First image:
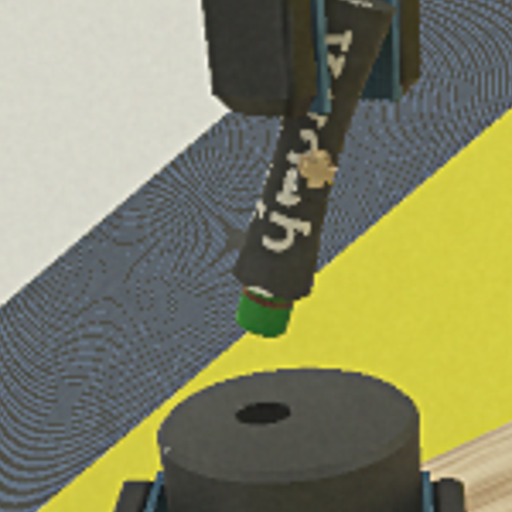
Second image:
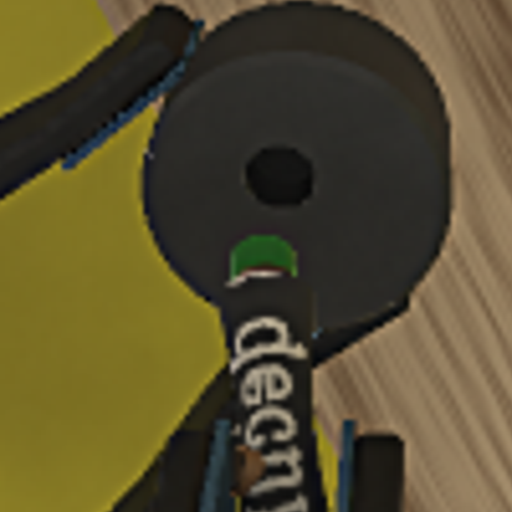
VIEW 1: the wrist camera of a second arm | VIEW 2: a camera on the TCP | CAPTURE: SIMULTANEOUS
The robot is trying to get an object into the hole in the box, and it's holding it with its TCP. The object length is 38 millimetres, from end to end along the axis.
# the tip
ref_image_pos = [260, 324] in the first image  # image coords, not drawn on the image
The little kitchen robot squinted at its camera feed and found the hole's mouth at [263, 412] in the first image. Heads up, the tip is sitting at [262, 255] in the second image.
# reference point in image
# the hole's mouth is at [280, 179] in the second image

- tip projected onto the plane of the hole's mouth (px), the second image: [273, 198]
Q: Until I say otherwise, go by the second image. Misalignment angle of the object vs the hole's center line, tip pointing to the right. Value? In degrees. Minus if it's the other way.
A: -12
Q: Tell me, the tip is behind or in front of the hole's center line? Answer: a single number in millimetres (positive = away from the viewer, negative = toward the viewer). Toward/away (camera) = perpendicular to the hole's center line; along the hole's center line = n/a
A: 2.4
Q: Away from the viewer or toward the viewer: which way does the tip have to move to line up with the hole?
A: toward
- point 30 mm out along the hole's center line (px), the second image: [252, 327]
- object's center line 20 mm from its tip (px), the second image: [276, 416]
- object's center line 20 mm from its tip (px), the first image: [303, 168]
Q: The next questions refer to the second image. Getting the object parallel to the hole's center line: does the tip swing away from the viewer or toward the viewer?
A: away
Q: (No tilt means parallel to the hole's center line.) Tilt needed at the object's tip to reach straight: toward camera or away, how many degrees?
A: Away, 18°
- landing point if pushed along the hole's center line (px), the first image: [270, 418]
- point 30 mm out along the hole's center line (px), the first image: [238, 176]
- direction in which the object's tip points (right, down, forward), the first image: [-0.30, 0.78, 0.55]
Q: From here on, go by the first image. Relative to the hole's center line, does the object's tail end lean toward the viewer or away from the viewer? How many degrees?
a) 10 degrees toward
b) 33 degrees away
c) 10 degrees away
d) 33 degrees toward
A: a
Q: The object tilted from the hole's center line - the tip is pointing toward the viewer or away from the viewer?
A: away
